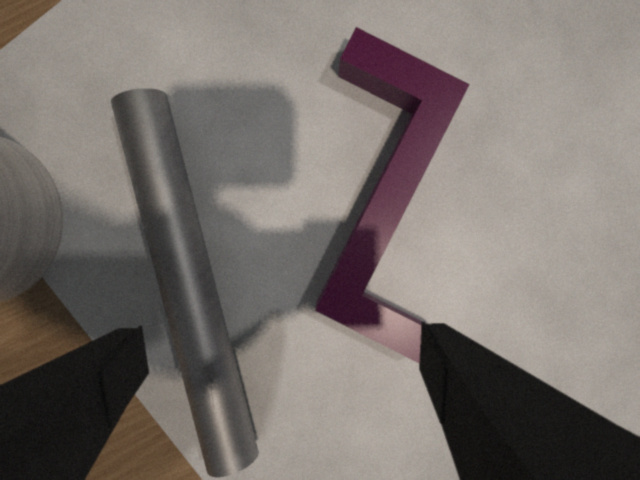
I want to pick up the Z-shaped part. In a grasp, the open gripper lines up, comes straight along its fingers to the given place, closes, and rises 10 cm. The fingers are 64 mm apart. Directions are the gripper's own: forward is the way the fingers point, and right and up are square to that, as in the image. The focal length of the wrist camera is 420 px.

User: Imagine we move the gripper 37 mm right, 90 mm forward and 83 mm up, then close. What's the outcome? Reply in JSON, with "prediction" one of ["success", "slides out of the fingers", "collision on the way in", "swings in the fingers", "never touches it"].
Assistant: {"prediction": "never touches it"}

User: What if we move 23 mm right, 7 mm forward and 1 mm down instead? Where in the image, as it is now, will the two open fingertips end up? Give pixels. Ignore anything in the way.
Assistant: [249, 337] and [506, 333]

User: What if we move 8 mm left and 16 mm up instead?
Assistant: [99, 285] and [386, 281]

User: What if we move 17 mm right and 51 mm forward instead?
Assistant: [251, 272] and [435, 269]

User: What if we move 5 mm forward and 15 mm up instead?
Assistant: [146, 280] and [418, 276]
